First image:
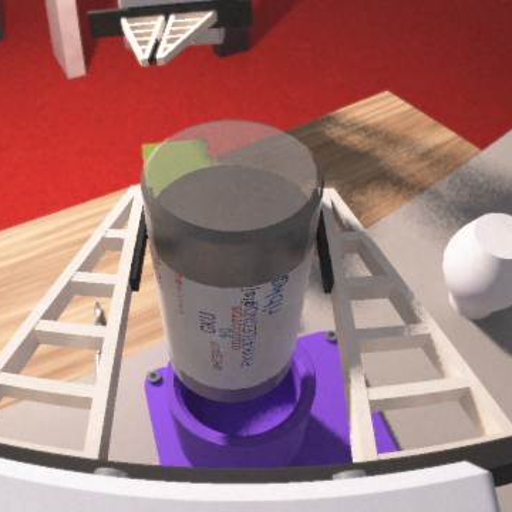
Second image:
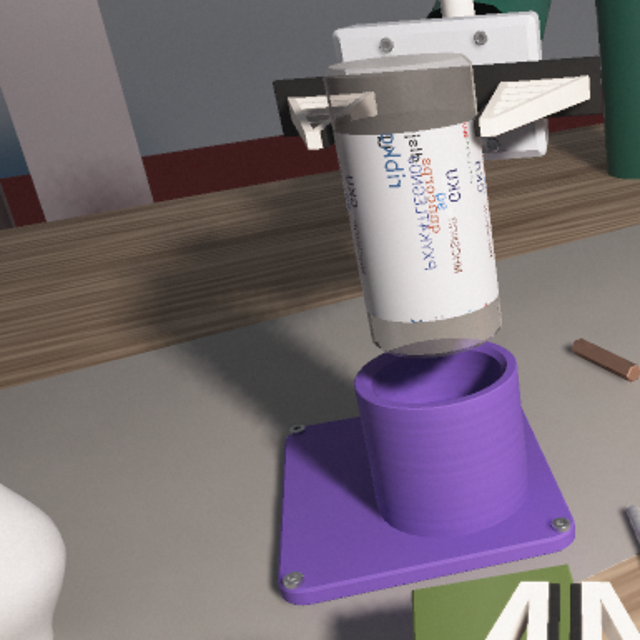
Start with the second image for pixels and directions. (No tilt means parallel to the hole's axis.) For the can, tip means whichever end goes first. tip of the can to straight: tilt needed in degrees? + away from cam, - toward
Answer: +2°
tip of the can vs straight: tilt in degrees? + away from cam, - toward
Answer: -2°
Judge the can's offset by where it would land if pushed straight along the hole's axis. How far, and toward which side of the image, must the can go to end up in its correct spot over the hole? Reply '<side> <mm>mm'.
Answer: left 2.4mm
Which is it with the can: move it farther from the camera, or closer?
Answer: Move it farther from the camera, 4.8 mm.
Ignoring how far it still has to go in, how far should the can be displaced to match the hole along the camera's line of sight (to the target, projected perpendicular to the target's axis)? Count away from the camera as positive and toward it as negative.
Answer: +4.8 mm
